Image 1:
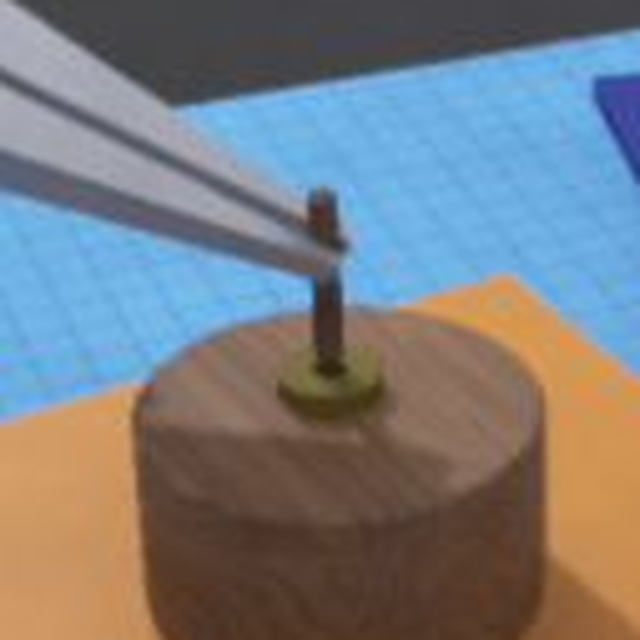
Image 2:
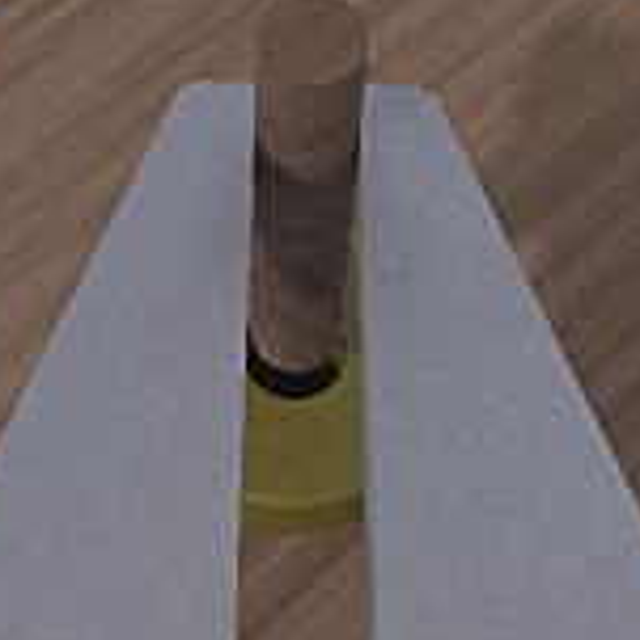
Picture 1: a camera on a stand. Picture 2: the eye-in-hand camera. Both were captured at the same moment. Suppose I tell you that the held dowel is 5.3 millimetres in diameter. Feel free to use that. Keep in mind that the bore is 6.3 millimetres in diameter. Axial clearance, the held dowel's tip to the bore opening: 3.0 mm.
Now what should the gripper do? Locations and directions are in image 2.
It's lined up and straight, so slide it straight in.
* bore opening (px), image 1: x=330, y=368
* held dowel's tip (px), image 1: x=329, y=354
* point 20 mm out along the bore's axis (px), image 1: x=326, y=270
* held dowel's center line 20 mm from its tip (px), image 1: x=325, y=255
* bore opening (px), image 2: x=294, y=350
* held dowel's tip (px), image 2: x=296, y=330
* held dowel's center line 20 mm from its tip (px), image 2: x=305, y=160
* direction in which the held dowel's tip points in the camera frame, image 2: [-0.04, 0.61, 0.79]
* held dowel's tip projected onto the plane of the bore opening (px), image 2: x=294, y=351
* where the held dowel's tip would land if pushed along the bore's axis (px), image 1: x=329, y=368
